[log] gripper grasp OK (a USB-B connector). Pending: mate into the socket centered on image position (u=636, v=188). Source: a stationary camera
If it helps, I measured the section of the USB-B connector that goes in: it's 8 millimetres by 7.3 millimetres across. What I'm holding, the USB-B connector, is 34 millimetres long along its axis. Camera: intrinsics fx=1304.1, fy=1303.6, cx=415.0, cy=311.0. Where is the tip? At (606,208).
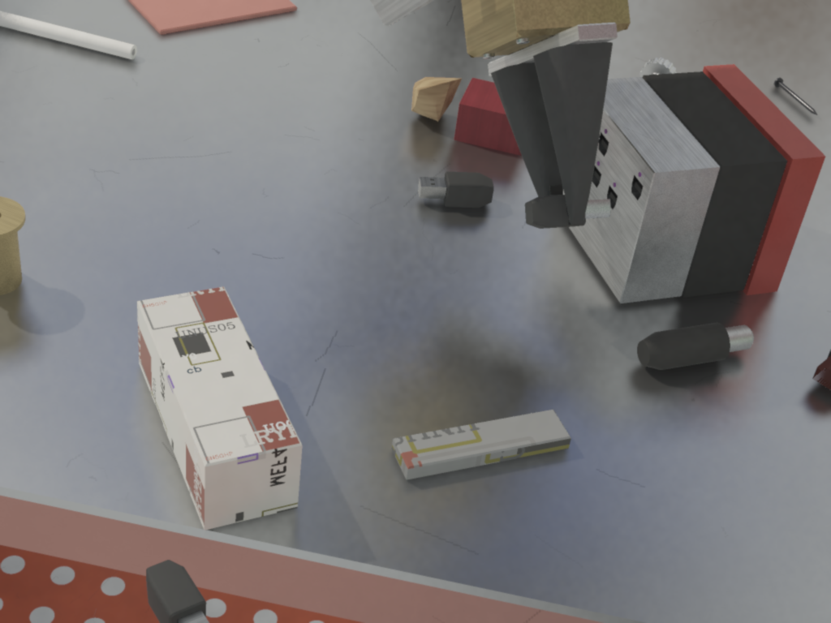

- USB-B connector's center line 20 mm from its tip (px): (561,211)
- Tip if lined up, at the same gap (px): (610,190)
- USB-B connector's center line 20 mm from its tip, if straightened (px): (562,212)
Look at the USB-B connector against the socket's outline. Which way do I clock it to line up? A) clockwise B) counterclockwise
A
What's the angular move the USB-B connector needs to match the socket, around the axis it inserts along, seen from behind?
38 degrees clockwise
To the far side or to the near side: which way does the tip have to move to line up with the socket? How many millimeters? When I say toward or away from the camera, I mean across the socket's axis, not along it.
Near side, 4 mm
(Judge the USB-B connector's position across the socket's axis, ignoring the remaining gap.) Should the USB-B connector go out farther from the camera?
No
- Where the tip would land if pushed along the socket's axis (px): (632,205)
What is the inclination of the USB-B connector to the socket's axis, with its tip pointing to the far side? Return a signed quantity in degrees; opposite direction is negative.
-3
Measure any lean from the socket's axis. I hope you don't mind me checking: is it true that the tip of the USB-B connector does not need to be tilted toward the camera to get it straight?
Yes
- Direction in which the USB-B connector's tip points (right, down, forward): [0.96, -0.08, 0.26]
